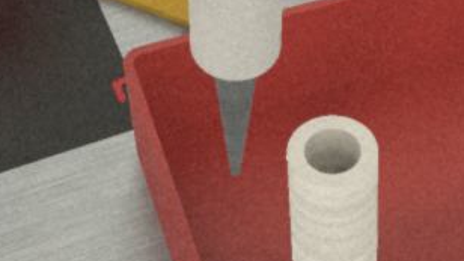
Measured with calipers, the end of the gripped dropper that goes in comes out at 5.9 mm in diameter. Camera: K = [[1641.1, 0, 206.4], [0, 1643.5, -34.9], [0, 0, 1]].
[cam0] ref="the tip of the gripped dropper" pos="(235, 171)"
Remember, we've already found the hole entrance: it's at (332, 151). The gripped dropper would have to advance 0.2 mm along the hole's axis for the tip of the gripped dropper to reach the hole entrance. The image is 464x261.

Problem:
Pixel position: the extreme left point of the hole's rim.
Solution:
(304, 152)
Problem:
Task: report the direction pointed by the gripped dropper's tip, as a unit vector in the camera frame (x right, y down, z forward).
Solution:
[0.01, 0.62, 0.78]
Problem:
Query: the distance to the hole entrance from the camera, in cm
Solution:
21.3 cm
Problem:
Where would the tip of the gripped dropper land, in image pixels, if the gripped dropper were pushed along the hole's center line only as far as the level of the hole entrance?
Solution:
(235, 172)
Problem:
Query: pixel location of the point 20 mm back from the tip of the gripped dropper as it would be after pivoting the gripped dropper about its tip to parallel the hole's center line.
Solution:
(226, 69)
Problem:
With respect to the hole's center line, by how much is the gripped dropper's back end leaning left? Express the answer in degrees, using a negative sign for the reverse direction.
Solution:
-3
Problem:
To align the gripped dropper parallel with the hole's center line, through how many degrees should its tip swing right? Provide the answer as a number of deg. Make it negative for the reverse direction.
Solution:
3
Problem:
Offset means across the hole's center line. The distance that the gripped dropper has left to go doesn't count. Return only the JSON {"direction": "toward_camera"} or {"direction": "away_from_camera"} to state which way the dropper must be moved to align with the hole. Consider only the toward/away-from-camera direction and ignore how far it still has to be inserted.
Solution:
{"direction": "away_from_camera"}
